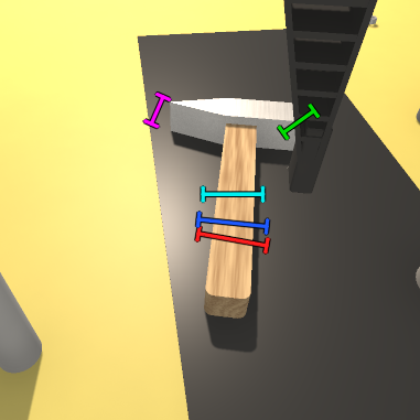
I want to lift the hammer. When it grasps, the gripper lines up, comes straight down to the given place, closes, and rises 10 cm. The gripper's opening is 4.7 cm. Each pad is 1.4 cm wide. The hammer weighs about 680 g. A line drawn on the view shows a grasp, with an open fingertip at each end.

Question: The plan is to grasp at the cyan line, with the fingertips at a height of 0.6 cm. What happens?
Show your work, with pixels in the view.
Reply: Open fingertips: (203, 194) and (262, 194)
Way in: clear.
The fingers overlap it by 1.6 cm from their tips.
Width at the pads: 2.8 cm
Once gripped, the pads press on it about 10° from head-on.
Weight: about 680 g
Center of mass: (244, 129), 7.8 cm horizontally from the middle of where it's gripped
That's more twist than the pads can resist.
Answer: It swings in the fingers, since they grip too far from its center of mass.
